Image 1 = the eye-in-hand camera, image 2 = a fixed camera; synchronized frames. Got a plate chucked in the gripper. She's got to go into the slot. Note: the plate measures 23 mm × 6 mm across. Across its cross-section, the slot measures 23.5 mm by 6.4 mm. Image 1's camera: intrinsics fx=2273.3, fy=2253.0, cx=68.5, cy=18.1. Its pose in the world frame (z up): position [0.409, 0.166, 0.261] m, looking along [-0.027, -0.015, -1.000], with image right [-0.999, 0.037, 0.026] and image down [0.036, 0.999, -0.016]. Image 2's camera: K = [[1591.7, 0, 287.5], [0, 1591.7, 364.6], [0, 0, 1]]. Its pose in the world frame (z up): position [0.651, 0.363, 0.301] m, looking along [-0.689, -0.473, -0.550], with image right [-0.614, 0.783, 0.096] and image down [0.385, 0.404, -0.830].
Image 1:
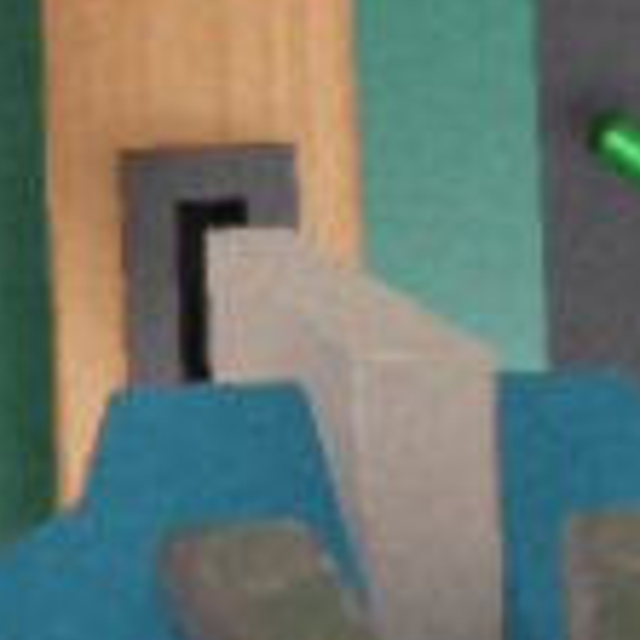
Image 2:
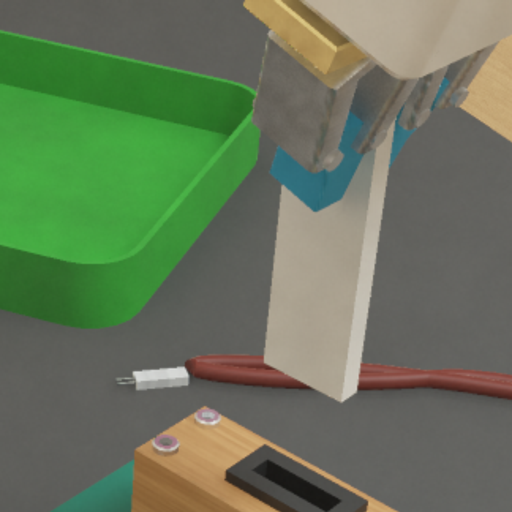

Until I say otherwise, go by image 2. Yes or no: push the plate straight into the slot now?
Yes. It's lined up and straight, so push it straight in.
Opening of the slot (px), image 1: [215, 331]
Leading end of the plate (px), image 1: [252, 384]
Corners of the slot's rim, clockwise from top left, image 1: [174, 200], [247, 197], [257, 463], [184, 466]
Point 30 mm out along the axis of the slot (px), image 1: [252, 381]
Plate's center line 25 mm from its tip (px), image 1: [296, 441]
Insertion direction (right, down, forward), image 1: [-0.03, 0.02, 1.00]
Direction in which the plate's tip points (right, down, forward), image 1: [-0.03, 0.02, 1.00]
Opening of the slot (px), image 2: [296, 485]
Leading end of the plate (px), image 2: [309, 377]
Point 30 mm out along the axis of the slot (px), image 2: [309, 384]
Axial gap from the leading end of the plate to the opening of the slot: 32.1 mm
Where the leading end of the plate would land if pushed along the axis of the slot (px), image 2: [295, 485]
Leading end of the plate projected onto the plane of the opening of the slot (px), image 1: [213, 331]
